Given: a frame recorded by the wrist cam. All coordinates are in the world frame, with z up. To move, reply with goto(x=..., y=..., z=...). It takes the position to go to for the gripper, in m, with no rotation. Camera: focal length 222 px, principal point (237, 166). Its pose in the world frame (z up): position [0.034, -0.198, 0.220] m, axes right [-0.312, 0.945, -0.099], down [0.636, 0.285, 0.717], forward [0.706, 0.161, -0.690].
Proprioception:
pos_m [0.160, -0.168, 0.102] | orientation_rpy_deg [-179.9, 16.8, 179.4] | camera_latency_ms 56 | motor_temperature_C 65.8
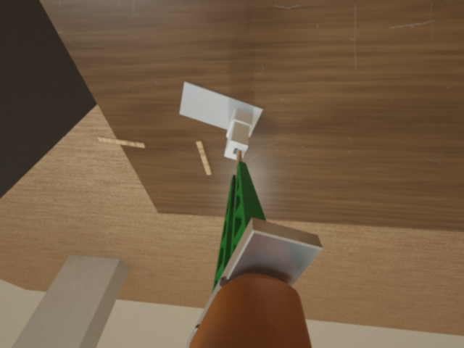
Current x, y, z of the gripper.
[0.160, -0.168, 0.102]
